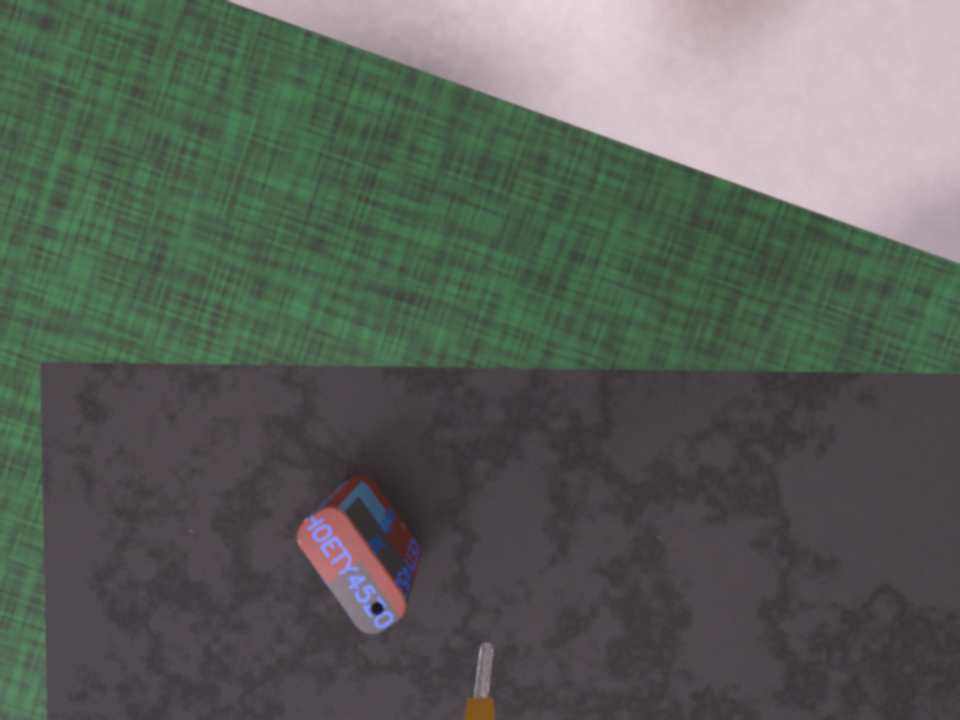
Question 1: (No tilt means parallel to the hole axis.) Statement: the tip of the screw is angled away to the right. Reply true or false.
true

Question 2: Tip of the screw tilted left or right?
Right

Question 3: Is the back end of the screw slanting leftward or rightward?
It slants leftward.

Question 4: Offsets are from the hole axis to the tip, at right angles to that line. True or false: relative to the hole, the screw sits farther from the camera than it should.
True

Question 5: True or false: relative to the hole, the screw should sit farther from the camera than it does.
False

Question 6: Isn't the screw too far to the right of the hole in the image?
Yes
